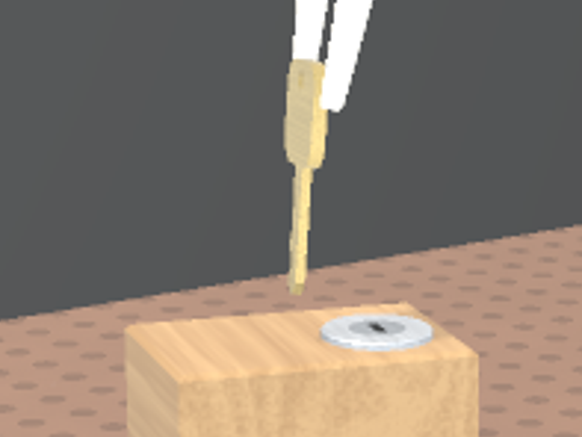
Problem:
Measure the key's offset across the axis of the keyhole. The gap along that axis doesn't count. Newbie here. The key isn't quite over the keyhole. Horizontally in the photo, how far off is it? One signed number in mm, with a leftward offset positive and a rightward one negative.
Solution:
+18.7 mm
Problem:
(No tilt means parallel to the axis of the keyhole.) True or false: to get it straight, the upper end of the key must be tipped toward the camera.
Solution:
True
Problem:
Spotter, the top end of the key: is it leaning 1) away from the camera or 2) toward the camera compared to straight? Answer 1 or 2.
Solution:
1
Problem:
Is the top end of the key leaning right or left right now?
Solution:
Right
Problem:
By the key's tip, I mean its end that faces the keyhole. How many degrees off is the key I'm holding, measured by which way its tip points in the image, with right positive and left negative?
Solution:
-3.8°
